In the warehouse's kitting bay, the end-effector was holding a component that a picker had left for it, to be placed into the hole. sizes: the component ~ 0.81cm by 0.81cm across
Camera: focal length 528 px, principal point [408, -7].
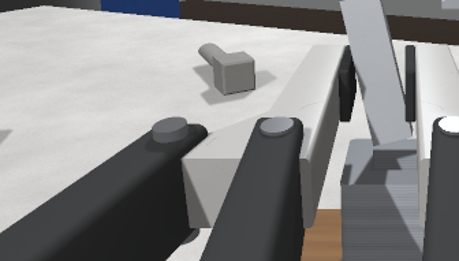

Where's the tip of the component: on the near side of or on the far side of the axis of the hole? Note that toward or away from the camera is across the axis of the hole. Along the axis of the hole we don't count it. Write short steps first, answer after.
Leading end at [393, 137], hole at [394, 159]
Gap along the axis ≈ 3.5 mm
Pushed straight in, it lands at [393, 153]
Its miss has a component of 6.2 px to the far side
Scale that way ≈ 2.21 px/mm
Offset = 6.2 / 2.21 = 2.8 mm
Answer: far side
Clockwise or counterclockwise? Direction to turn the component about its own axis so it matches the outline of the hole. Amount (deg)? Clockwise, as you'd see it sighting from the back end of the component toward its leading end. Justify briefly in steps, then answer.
Across its leading end, its midline runs from [375, 142] to [412, 133]
Matched to the hole, that would run from [375, 142] to [412, 133]
So it's rolled about 0°
Answer: 0°
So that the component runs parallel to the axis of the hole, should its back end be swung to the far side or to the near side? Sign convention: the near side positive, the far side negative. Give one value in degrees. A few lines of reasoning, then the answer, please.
If it were straight, the component would be seen about 66° from end-on
It's seen about 79° from end-on
Its back end leans 79 - 66 = 13° to the far side, so its leading end points to the near side
Answer: 13
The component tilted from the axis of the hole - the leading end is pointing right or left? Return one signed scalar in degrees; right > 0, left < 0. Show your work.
Leading end at [393, 137]
20 mm back along its center line: [371, 44]
If it were straight, that would be at [393, 44]
The difference has a component of 21.9 px left
At about 4.82 px/mm, that's 21.9 / 4.82 = 4.5 mm
Its back end leans asin(4.5 / 20) = 13° that way, so its leading end points right
Answer: 13
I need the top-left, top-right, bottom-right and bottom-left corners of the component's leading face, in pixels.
[376, 138], [413, 129], [412, 137], [373, 146]
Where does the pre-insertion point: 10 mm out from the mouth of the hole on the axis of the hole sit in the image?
[394, 112]
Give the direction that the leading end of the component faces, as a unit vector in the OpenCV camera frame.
[0.23, 0.97, -0.07]
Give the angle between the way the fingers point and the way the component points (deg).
108°
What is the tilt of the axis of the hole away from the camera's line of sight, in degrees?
64°
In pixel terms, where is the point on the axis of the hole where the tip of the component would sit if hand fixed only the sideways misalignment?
[394, 143]
